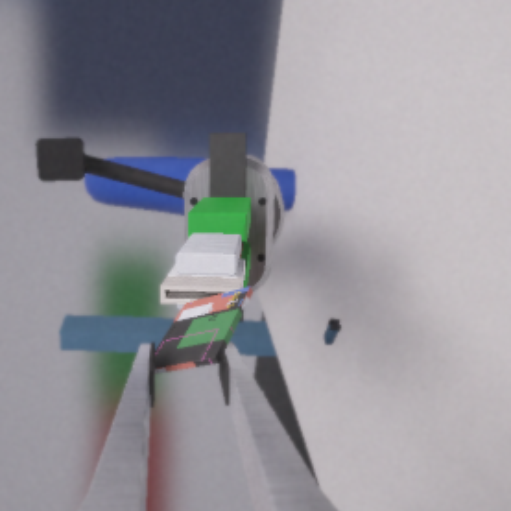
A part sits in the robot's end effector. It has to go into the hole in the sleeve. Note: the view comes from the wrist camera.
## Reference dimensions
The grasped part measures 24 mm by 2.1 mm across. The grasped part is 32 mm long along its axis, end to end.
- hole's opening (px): (199, 296)
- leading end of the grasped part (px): (218, 297)
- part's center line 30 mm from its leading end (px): (181, 362)
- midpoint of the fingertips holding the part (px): (186, 357)
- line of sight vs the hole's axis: 19°
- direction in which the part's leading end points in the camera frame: [0.39, -0.51, 0.77]
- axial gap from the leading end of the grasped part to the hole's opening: 22 mm
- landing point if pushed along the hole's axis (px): (223, 278)

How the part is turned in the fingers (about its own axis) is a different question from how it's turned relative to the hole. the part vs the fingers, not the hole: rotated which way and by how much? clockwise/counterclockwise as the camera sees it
counterclockwise, 31°

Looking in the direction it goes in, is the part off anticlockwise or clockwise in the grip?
anticlockwise

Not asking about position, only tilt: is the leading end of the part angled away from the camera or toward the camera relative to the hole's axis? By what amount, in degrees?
toward, 22°

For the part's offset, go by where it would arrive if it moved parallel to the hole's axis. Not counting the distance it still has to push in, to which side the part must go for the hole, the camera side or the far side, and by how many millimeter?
To the far side, 9 mm.

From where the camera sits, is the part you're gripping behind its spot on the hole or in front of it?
In front

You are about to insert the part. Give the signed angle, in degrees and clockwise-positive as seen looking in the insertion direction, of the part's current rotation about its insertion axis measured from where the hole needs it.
-25°

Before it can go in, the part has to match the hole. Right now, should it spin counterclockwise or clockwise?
clockwise

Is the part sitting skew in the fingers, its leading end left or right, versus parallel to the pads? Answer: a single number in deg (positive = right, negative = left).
24
